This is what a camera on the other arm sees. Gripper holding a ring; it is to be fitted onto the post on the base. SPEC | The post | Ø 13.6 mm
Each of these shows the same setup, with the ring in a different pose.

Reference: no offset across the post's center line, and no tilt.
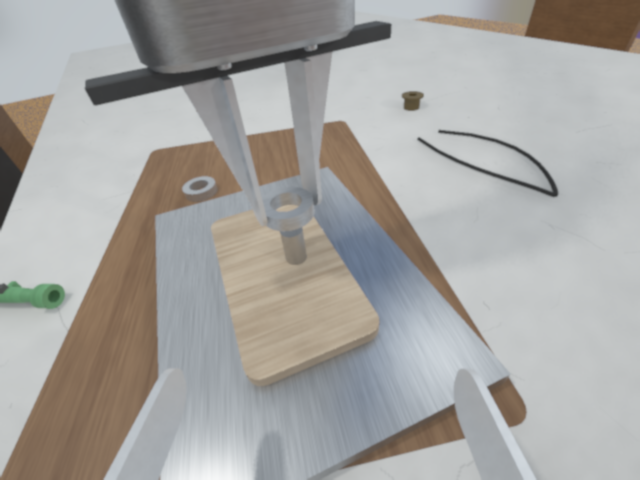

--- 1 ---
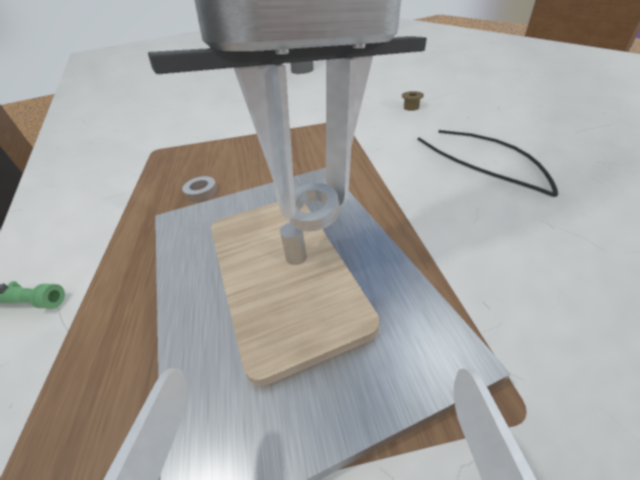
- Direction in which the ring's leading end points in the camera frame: [0.17, 0.62, 0.76]

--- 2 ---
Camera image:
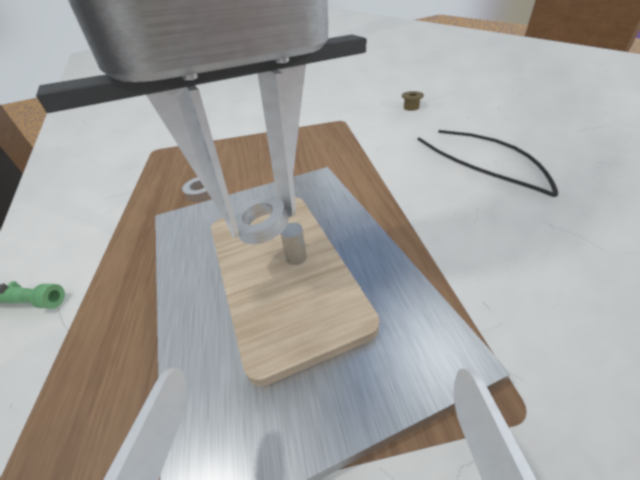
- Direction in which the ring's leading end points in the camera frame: [0.25, 0.69, 0.68]

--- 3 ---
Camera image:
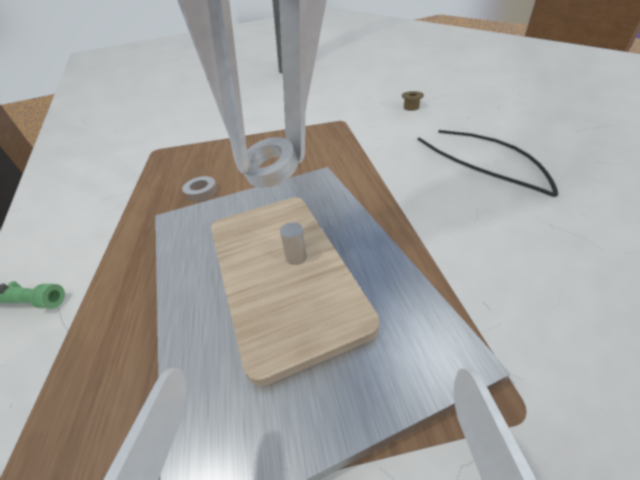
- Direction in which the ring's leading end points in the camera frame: [0.25, 0.56, 0.79]

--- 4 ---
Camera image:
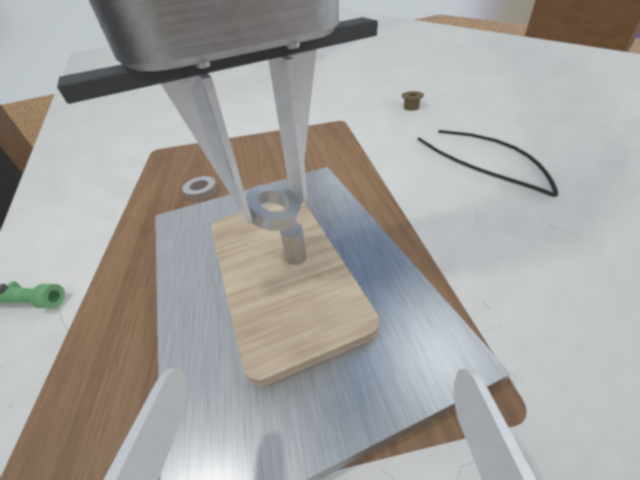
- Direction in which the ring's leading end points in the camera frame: [-0.24, 0.70, 0.68]

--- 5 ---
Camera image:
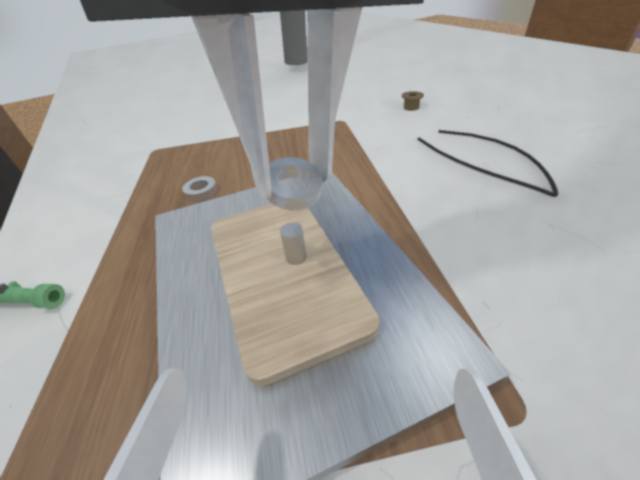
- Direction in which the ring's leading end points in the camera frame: [-0.15, 0.59, 0.80]

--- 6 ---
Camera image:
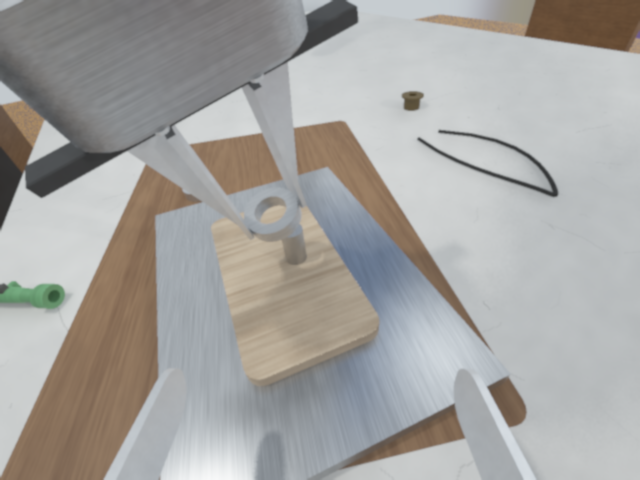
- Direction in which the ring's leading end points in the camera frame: [0.20, 0.49, 0.85]

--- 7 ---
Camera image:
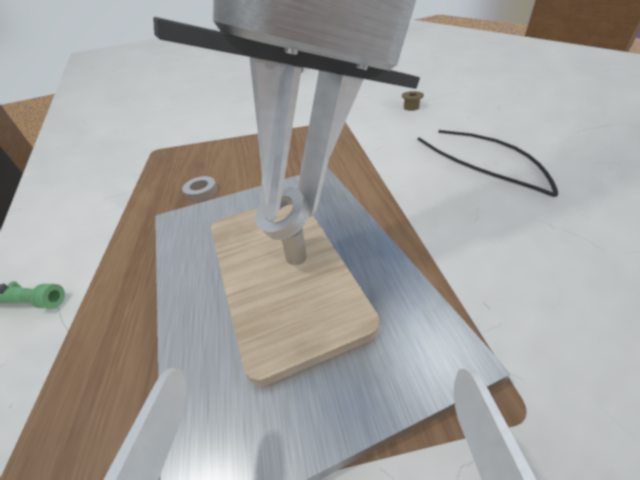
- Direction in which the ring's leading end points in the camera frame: [0.41, 0.51, 0.76]
